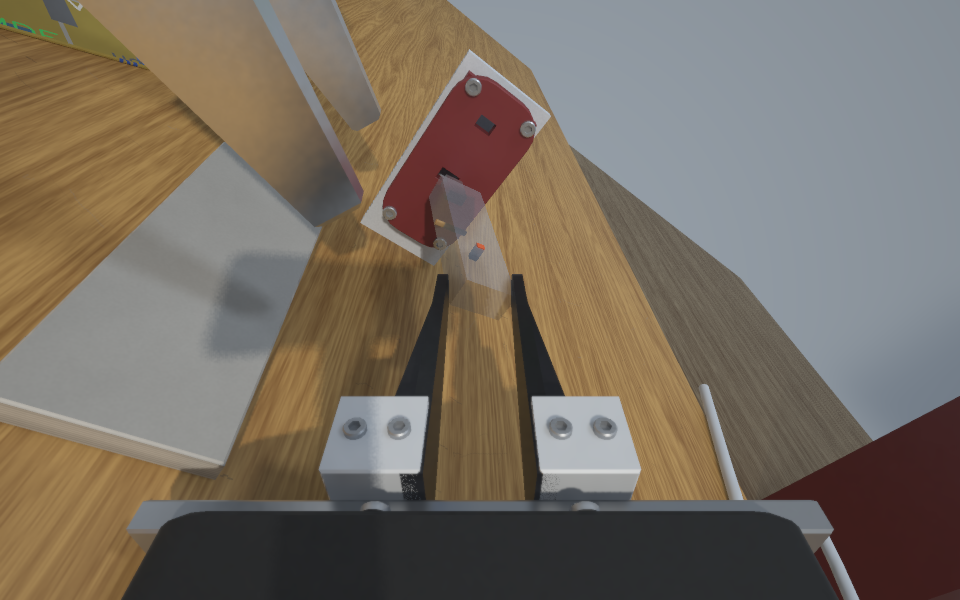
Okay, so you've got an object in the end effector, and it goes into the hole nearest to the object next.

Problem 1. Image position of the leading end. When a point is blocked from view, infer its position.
[451, 181]
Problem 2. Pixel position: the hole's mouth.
[447, 178]
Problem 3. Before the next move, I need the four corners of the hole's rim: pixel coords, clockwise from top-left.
[442, 167], [459, 178], [452, 188], [435, 177]
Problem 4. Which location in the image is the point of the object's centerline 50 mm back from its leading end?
[471, 257]
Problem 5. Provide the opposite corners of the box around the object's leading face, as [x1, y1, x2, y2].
[440, 173, 462, 189]
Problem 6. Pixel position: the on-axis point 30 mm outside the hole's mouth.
[443, 211]
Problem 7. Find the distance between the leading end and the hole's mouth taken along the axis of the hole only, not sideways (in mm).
2 mm
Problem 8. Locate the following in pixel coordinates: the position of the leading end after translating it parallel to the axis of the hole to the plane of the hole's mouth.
[451, 180]
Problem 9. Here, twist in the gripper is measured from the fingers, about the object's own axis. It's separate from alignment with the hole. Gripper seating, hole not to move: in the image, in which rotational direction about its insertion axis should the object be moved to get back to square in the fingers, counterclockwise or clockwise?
Counterclockwise
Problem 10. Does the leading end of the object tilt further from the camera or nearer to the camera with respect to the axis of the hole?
Nearer
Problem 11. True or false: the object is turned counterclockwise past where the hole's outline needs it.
True
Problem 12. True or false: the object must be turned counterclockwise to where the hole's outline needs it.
False
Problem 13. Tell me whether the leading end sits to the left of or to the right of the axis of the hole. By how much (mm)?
Right, 2 mm
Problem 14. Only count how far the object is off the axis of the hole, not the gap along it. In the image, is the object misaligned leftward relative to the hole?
No
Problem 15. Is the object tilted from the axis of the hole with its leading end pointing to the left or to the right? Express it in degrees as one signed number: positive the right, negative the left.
-11
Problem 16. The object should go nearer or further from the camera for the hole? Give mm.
Nearer, 1 mm.
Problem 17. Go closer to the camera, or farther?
Closer.
